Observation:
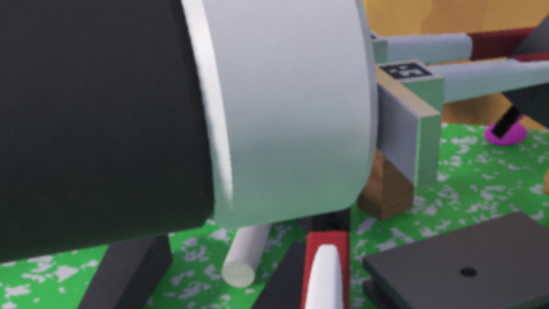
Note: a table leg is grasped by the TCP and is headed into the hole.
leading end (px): [495, 135]
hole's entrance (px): [468, 272]
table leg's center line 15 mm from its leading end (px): [523, 101]
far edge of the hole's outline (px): [469, 267]
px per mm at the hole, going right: 2.4
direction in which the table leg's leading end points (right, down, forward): [-0.57, 0.69, 0.44]
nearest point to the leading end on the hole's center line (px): [485, 136]
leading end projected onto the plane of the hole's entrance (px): [477, 270]
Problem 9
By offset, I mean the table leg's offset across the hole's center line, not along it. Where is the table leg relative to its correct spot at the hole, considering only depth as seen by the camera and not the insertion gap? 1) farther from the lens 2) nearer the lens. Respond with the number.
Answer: 1
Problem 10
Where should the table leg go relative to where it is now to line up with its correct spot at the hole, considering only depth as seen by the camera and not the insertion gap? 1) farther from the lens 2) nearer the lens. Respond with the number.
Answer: 2
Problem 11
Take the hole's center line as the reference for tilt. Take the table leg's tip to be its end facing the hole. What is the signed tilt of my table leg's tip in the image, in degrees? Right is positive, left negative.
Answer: -33°
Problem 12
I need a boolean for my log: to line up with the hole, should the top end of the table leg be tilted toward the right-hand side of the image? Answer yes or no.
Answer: no
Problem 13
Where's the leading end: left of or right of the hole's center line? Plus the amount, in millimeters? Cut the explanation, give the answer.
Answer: right, 3.7 mm
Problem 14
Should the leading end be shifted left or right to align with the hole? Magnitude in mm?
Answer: left, 3.7 mm
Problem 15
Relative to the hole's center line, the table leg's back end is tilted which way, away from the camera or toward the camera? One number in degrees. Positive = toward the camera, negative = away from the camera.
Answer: -11
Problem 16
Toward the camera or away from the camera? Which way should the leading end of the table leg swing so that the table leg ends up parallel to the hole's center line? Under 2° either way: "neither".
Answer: away
